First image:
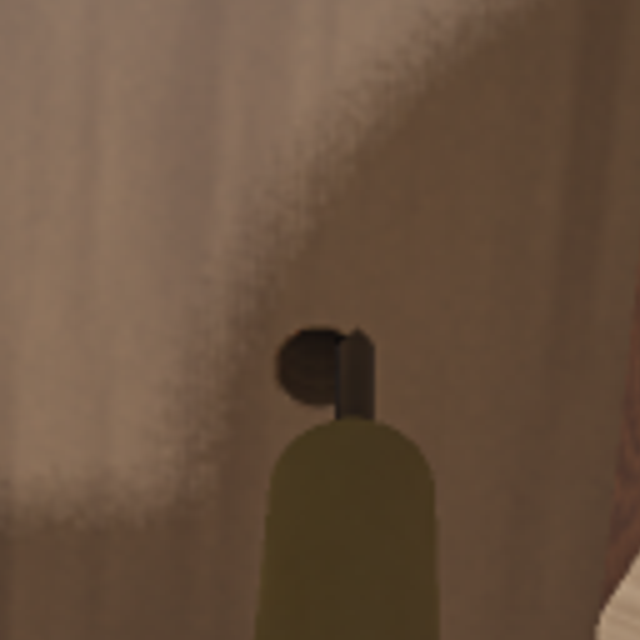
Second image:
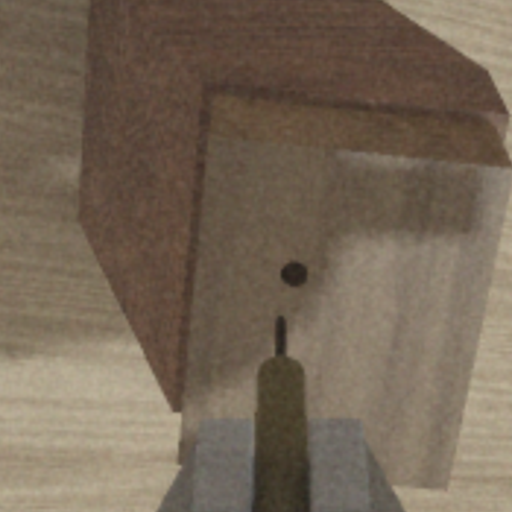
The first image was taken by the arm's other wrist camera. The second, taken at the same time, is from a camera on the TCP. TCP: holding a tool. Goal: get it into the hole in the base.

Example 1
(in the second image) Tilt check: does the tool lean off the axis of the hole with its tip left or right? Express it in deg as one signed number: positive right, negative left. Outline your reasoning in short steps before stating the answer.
Tip at (280, 314)
30 mm back along its center line: (280, 418)
If it were straight, that would be at (280, 418)
The difference has a component of 0.0 px left
At about 7.21 px/mm, that's 0.0 / 7.21 = 0.0 mm
Its rear end leans asin(0.0 / 30) = 0° that way
So: 0
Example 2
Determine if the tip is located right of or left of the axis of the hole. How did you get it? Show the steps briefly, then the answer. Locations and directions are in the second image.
Tip at (280, 314), hole at (294, 274)
Gap along the axis ≈ 5.6 mm
Pushed straight in, it lands at (280, 298)
Its miss has a component of 13.8 px left
Scale that way ≈ 6.09 px/mm
Offset = 13.8 / 6.09 = 2.3 mm
So: left
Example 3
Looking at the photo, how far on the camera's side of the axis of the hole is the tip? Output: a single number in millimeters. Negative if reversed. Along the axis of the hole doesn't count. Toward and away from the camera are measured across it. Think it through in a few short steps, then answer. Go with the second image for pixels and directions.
The second image: tip at (280, 314), hole at (294, 274)
The first image: tip at (357, 330), hole at (319, 369)
Let g be the gap along the axis, d the offset away from the second image's camera, and s the offset to the right in the second image
s ≈ -2.3 mm
In the second image it looks 6.3 mm out along the axis: 0.45 g + 0.89 d + 0.01 s = 6.3
In the first image it looks -2.0 mm out along the axis: 0.39 g - 0.92 d + 0.11 s = -2.0
Solving: g = 5.6 mm, d = 4.3 mm
So: -4.3
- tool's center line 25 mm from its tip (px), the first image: (350, 558)
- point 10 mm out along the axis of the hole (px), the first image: (314, 448)
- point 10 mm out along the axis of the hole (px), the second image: (294, 304)
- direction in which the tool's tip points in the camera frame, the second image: [0.00, -0.42, 0.91]
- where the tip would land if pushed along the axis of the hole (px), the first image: (358, 290)
